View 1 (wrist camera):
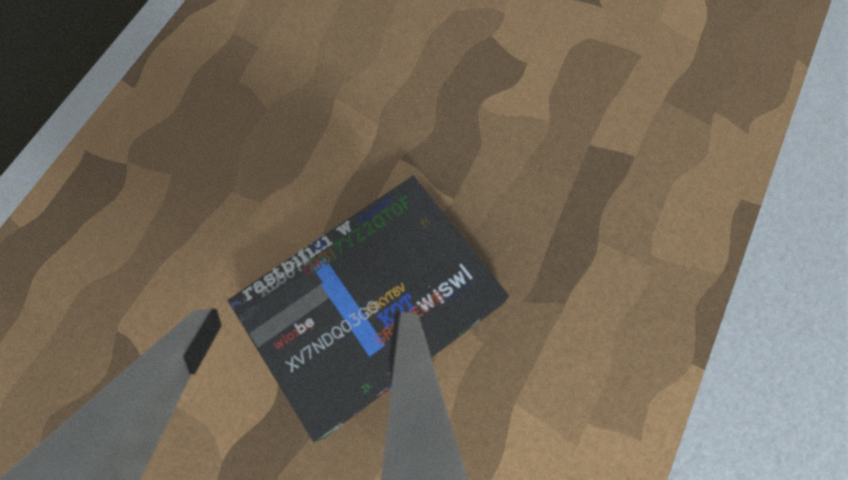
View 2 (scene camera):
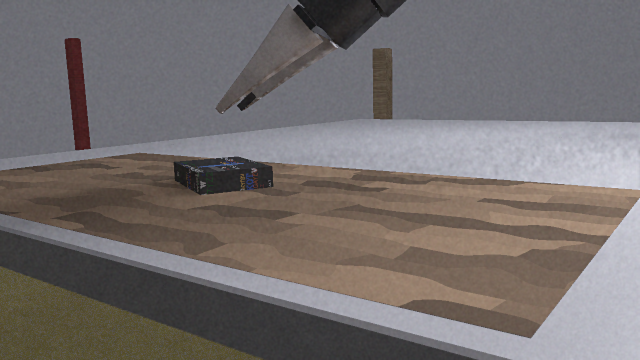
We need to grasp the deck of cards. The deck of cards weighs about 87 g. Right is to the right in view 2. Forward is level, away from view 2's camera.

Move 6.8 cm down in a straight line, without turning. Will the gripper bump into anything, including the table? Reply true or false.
true
